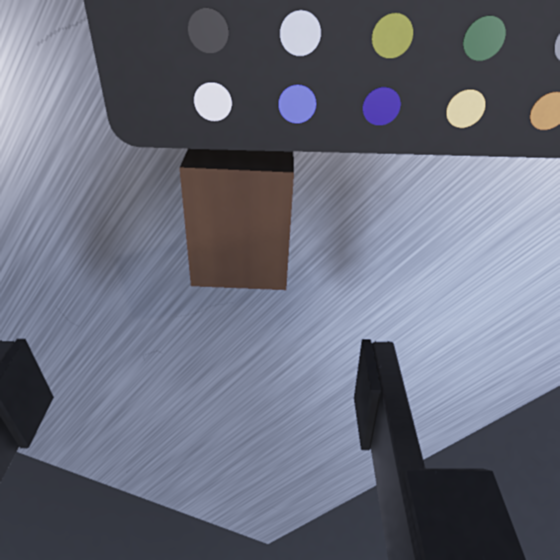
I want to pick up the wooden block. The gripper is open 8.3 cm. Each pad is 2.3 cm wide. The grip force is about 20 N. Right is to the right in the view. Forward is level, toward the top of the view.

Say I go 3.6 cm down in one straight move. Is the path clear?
No.
